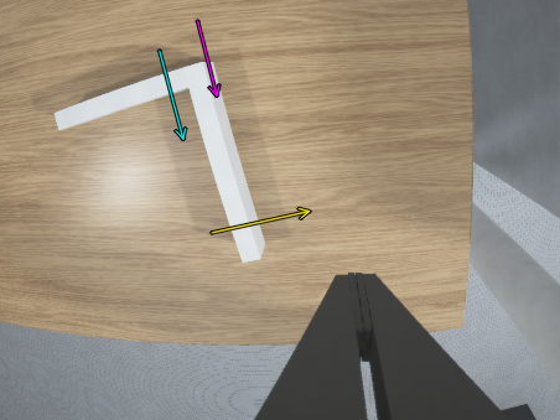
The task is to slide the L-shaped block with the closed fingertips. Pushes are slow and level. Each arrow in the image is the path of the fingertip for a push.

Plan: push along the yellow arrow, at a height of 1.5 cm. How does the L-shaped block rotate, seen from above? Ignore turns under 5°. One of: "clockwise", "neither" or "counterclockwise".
counterclockwise

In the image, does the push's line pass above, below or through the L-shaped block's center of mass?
Below it
